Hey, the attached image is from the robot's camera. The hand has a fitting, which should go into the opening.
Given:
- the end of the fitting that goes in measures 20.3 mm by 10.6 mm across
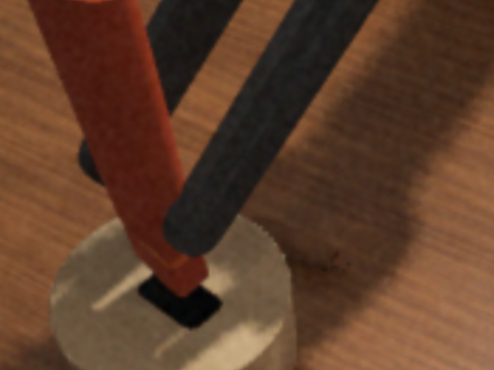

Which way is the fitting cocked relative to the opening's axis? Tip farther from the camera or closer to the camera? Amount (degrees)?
8° farther
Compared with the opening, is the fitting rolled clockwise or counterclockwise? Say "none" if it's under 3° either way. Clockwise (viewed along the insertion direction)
clockwise
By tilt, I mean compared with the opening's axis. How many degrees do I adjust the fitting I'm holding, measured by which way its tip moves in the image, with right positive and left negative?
-2°
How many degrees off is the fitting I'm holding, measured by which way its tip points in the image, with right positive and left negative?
2°
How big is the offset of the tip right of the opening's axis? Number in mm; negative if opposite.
0.4
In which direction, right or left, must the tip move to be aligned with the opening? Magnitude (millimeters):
0.4 mm left
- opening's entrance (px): (179, 296)
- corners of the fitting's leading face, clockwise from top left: (133, 252), (164, 230), (211, 275), (180, 299)
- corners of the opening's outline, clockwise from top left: (132, 290), (167, 261), (227, 302), (192, 334)
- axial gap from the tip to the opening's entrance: 12.0 mm
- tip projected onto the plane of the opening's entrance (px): (180, 293)
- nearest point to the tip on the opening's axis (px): (171, 267)
